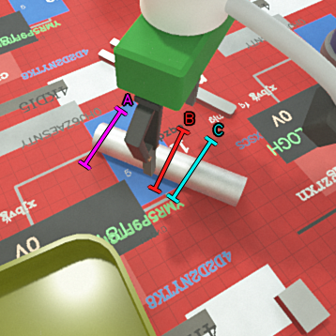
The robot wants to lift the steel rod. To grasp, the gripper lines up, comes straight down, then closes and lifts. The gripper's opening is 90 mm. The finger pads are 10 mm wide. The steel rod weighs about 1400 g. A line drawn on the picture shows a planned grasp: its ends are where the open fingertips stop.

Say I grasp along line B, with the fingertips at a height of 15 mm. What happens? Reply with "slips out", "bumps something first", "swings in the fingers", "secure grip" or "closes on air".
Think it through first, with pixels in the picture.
Open fingertips: (154, 189) and (183, 130)
Way in: clear.
The fingers overlap it by 21 mm from their tips.
Width at the pads: 34 mm
Once gripped, the pads press on it head-on.
Weight: about 1400 g
Center of mass: (167, 163), 0 mm horizontally from the middle of where it's gripped
The pads can hold that.
Answer: secure grip
